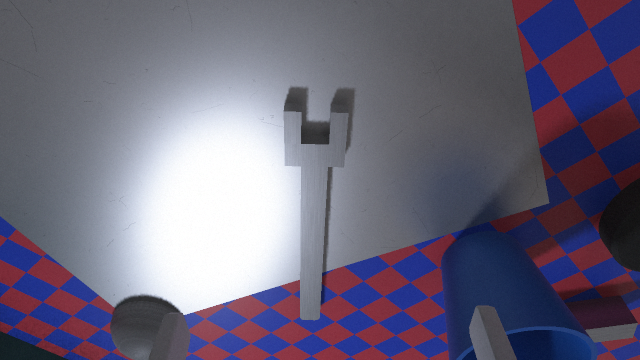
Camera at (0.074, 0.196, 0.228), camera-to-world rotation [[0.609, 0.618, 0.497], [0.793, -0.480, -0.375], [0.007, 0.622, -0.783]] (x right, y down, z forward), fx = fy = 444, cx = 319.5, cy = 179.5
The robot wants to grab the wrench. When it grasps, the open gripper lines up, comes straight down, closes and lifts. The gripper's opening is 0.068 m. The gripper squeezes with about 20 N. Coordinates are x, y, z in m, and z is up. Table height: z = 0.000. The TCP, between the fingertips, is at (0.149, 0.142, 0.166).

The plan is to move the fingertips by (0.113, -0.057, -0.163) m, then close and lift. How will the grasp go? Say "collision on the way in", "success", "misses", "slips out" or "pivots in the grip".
collision on the way in

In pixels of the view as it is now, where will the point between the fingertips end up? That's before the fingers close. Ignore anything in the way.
(354, 221)

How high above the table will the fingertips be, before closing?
0.003 m

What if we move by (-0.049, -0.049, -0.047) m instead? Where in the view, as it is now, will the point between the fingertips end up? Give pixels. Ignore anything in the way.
(102, 172)
